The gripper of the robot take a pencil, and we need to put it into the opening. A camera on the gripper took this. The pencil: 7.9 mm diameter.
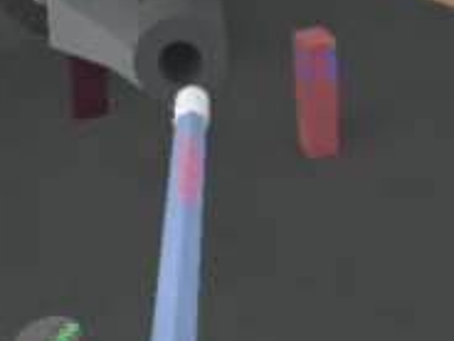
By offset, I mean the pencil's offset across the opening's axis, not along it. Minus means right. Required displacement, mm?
3 mm
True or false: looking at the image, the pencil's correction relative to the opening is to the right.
False
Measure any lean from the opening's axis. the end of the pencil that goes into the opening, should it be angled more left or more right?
left
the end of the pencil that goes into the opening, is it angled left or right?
right
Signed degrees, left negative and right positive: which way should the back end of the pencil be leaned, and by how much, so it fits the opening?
+2°
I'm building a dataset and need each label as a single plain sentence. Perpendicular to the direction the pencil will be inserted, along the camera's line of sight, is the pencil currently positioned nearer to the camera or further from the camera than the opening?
It is positioned further from the camera.
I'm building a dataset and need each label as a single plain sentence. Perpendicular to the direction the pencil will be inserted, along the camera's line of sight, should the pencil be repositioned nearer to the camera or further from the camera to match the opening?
It should be repositioned nearer to the camera.
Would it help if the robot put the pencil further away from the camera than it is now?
No
